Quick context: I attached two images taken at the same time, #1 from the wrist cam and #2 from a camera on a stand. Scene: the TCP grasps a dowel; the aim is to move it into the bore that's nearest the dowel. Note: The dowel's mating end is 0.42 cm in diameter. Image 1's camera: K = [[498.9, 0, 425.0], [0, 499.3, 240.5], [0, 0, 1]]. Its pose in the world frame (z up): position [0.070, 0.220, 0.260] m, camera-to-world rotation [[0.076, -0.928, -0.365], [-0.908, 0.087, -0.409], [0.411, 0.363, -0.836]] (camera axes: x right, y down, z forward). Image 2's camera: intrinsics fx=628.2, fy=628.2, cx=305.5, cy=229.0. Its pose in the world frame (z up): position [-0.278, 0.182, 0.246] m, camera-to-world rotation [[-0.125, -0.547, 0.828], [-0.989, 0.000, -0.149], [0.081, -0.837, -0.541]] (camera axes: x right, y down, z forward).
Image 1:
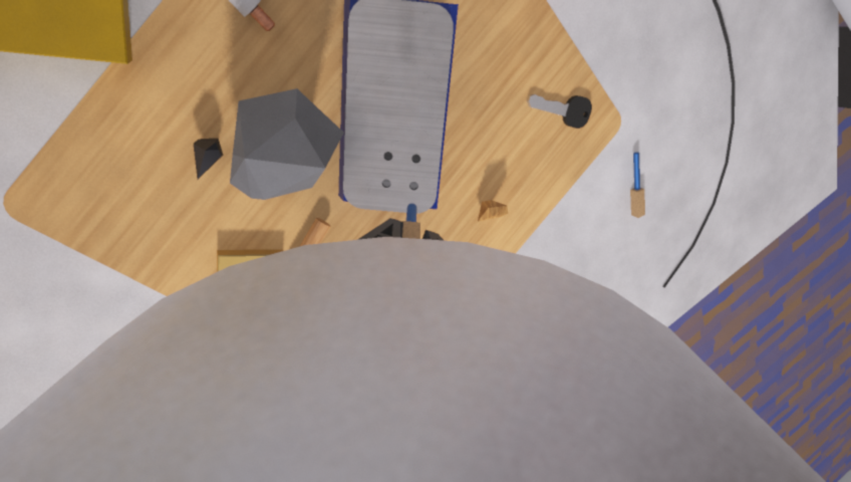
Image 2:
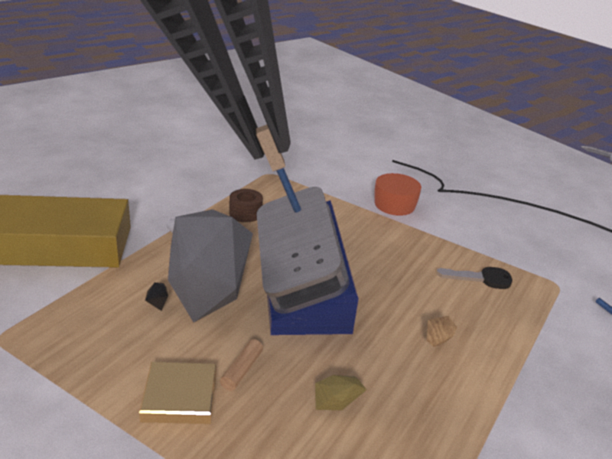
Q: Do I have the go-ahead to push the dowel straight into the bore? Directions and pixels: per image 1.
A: Yes. It's lined up and straight, so push it straight in.
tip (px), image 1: x=412, y=207
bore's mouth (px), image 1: x=413, y=185
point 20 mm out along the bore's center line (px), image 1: x=412, y=197
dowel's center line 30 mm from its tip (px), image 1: x=410, y=231
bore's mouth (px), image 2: x=319, y=261
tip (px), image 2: x=297, y=210
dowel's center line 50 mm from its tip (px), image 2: x=263, y=129
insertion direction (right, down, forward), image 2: [0.33, 0.77, 0.55]
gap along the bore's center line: 36.7 mm
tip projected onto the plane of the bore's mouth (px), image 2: x=319, y=261
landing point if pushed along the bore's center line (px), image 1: x=413, y=185
